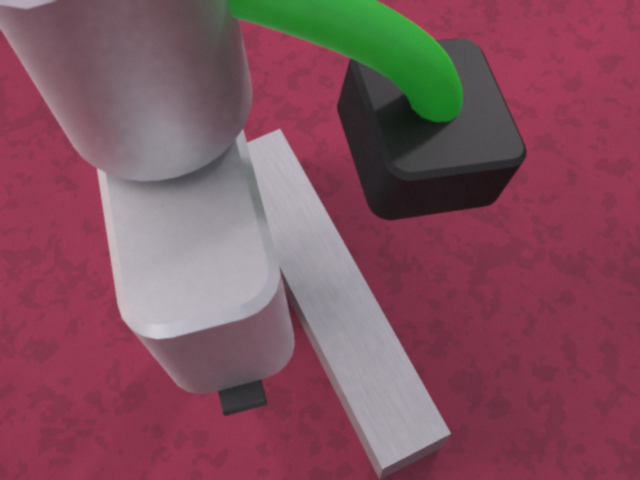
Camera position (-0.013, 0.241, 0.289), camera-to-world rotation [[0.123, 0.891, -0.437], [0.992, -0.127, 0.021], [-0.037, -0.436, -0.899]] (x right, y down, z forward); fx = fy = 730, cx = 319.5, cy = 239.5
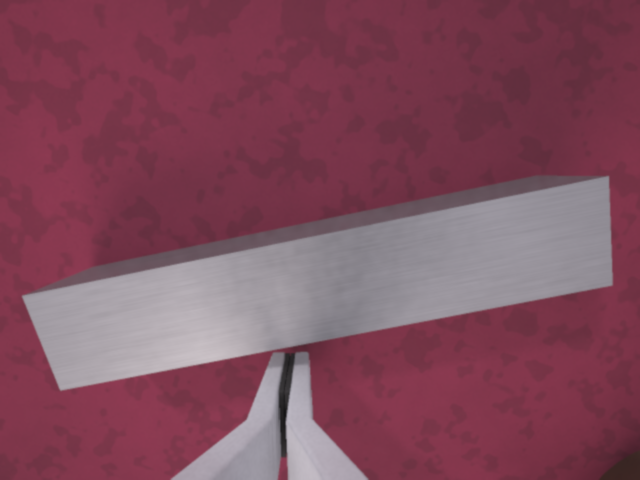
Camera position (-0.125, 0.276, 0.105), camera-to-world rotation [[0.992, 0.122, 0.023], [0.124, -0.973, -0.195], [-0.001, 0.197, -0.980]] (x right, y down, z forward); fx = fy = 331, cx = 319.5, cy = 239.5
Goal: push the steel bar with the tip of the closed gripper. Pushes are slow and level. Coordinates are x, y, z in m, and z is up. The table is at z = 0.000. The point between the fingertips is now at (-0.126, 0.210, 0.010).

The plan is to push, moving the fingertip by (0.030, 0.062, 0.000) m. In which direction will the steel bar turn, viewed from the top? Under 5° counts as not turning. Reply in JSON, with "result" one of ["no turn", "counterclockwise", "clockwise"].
{"result": "counterclockwise"}
